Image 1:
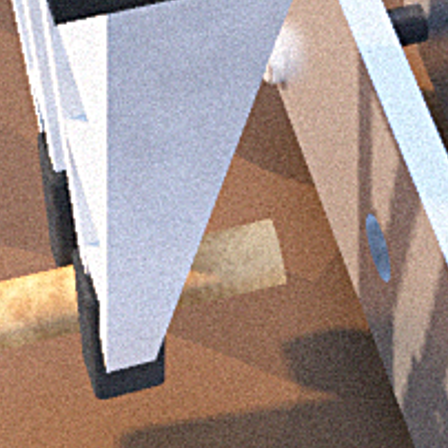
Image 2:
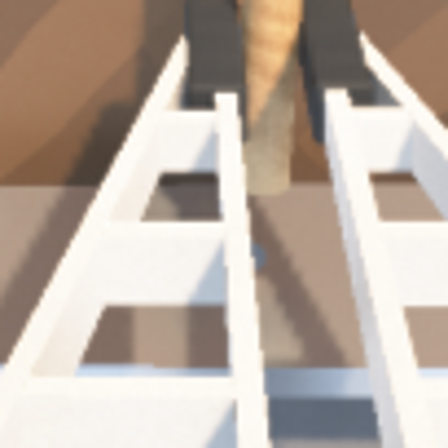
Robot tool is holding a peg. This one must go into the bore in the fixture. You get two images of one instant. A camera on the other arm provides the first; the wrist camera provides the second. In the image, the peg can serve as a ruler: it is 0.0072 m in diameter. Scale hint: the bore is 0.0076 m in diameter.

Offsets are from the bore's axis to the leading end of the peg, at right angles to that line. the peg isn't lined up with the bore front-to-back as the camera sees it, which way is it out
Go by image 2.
back, away from the camera
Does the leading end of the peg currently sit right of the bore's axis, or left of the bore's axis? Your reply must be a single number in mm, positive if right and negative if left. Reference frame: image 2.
+3.0
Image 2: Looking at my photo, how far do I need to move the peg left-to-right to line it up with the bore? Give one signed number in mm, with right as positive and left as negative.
-3.0 mm
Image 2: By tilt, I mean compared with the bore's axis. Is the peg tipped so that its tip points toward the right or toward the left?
Its tip points toward the left.
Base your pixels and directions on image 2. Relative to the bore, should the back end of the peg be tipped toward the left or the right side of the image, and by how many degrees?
Toward the left side, 4 degrees
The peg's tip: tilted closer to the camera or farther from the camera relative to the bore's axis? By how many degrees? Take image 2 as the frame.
6 degrees closer
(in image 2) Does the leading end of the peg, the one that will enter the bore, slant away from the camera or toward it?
toward
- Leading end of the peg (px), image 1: [278, 251]
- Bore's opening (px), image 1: [378, 247]
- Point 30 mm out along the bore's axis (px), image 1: [109, 317]
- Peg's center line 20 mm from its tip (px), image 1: [98, 293]
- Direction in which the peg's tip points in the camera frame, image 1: [0.97, -0.23, 0.06]
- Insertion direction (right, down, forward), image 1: [0.95, -0.25, 0.17]
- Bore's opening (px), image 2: [237, 255]
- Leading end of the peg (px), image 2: [260, 182]
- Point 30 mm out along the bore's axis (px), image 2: [234, 46]
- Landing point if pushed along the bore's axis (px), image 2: [260, 251]
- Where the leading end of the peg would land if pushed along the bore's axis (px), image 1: [368, 227]
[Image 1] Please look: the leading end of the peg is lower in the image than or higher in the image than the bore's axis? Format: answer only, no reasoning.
Higher
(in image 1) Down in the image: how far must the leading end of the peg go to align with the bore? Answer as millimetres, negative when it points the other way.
+2.4
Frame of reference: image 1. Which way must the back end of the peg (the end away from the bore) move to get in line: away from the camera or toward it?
Toward it
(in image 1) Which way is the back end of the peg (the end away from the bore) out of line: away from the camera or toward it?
Away from the camera
